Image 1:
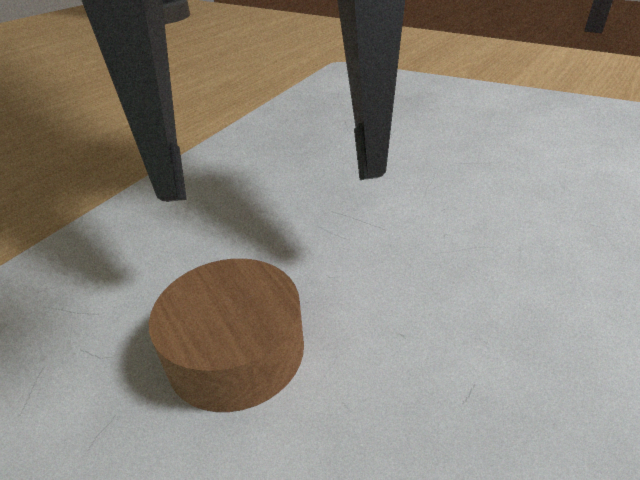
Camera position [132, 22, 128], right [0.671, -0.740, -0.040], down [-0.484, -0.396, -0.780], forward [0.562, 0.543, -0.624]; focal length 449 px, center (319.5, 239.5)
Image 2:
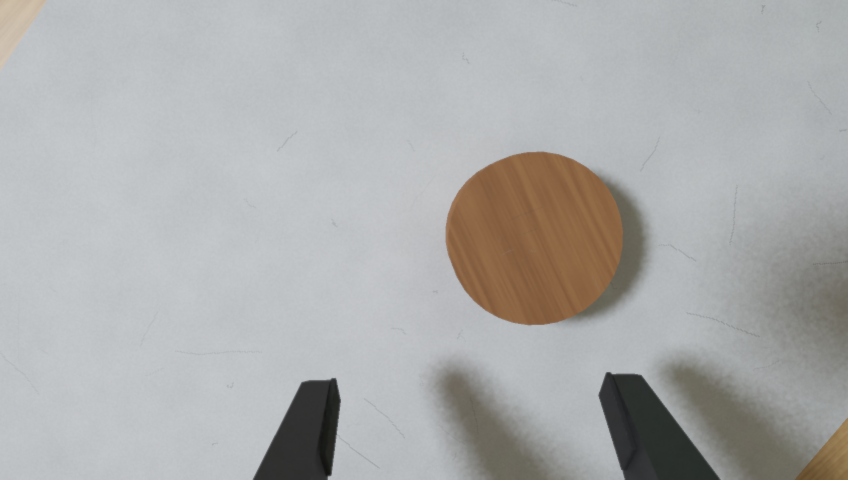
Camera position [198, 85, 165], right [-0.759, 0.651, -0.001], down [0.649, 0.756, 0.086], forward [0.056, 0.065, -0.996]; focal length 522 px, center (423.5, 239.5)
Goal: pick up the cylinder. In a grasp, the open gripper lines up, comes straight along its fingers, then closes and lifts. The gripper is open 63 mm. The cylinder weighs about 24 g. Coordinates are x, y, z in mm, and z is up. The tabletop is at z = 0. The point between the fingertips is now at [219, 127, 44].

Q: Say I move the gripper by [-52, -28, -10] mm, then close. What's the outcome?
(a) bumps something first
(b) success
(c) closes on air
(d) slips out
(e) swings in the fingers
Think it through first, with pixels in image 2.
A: Open fingertips: [426, 160] and [679, 155]
Their height above the table: 34 mm
Way in: clear.
Between the pads: nothing. They close 17 mm to the side of it.
Answer: c
